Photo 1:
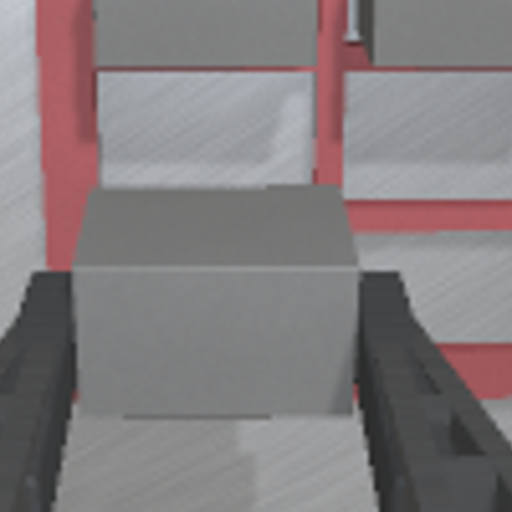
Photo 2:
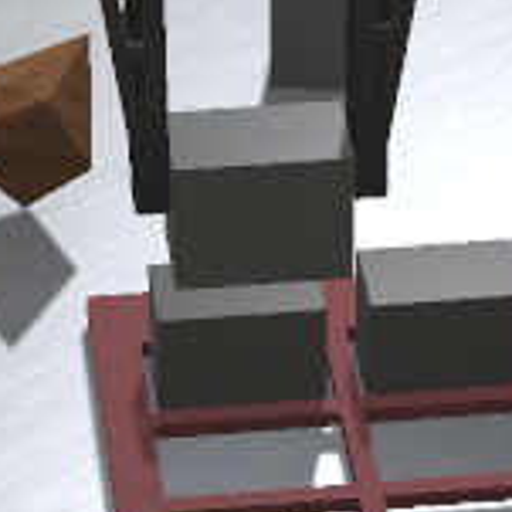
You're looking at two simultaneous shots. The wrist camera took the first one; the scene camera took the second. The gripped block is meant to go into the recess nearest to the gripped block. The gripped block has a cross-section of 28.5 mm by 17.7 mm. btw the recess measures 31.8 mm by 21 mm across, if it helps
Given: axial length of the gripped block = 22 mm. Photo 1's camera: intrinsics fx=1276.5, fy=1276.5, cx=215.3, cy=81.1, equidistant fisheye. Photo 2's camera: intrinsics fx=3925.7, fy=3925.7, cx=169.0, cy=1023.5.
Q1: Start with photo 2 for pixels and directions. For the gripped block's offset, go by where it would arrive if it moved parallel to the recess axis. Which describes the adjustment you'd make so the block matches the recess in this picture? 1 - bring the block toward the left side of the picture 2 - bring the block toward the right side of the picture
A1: 1

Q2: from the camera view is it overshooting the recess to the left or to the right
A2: to the right
